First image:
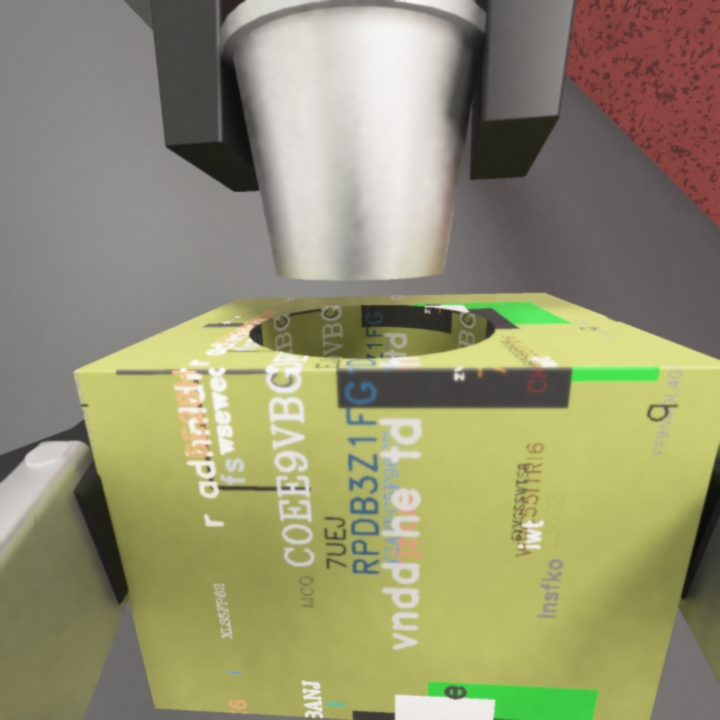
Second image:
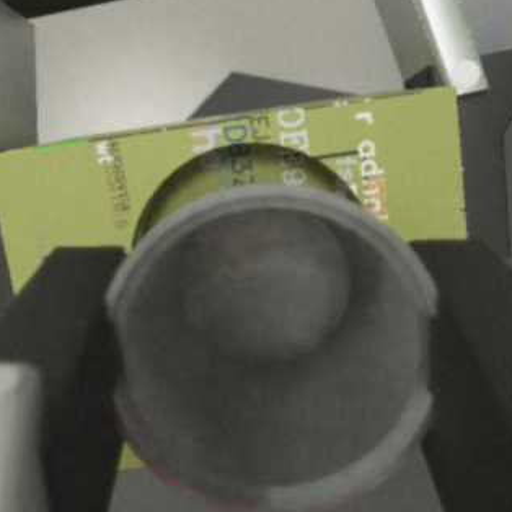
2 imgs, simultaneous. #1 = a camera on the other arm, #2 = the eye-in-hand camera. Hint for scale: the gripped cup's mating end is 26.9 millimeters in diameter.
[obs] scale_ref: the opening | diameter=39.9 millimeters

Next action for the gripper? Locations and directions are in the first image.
It's lined up and straight, so slide it straight in.
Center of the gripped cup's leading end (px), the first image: (360, 271)
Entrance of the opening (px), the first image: (371, 324)
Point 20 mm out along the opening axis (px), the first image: (368, 196)
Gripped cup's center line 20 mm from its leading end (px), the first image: (357, 135)
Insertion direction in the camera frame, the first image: [0.03, 0.96, 0.29]
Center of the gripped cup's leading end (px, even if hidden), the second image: (264, 282)
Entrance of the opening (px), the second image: (252, 266)
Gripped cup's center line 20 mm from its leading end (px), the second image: (268, 327)
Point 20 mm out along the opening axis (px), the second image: (254, 302)
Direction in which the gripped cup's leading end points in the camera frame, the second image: [0.05, -0.20, 0.98]
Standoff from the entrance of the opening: 8.7 mm
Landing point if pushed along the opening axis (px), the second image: (263, 268)
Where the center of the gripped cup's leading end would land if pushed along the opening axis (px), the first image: (361, 323)

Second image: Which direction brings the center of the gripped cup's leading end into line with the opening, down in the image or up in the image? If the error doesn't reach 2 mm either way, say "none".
none
